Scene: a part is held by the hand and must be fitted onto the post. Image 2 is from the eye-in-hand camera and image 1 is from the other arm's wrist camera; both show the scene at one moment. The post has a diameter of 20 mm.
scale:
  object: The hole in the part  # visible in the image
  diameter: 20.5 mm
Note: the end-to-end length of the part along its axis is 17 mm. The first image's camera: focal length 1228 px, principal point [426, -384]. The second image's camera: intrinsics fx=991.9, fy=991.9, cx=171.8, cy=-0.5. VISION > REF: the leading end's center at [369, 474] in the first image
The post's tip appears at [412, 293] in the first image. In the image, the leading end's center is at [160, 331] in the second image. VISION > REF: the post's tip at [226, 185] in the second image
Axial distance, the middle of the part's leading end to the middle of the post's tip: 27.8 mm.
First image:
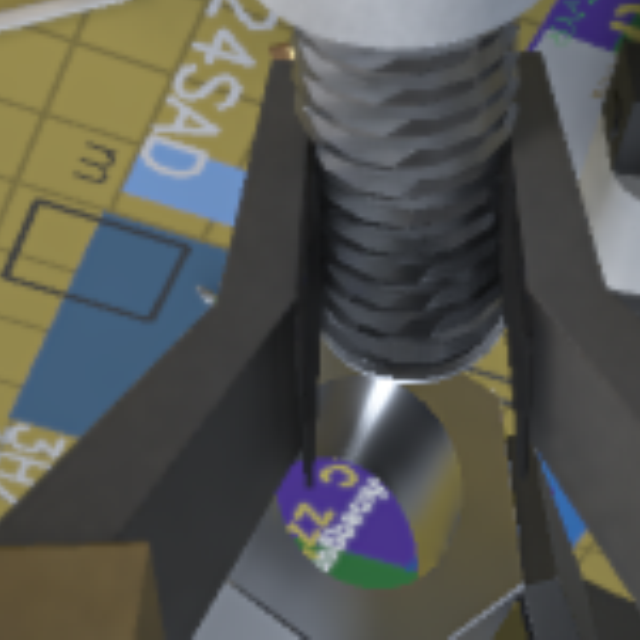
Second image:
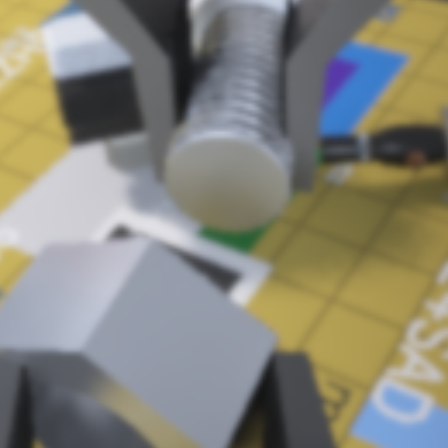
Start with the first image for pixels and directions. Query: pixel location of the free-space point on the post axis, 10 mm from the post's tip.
[414, 367]
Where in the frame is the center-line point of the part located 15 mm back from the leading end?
[333, 548]
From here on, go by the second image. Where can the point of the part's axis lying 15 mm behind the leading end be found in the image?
[102, 431]
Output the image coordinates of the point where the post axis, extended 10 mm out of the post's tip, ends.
[217, 229]
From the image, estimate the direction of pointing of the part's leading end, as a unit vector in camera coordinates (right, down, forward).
[0.45, -0.54, 0.71]
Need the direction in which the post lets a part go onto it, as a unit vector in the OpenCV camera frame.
[0.17, -0.48, 0.86]
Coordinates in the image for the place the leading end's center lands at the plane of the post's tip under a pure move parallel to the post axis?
[194, 192]
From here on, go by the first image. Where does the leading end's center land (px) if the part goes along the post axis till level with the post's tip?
[360, 280]
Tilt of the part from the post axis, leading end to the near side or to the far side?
near side
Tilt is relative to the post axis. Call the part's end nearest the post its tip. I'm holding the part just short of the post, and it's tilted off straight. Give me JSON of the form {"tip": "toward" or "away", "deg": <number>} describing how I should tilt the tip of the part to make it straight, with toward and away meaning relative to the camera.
{"tip": "away", "deg": 7}
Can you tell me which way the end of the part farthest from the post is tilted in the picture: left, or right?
Left
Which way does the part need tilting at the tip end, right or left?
Left
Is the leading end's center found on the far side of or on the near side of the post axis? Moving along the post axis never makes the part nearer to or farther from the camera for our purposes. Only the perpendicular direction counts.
far side
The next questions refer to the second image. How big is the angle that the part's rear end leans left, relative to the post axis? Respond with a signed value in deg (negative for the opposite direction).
15
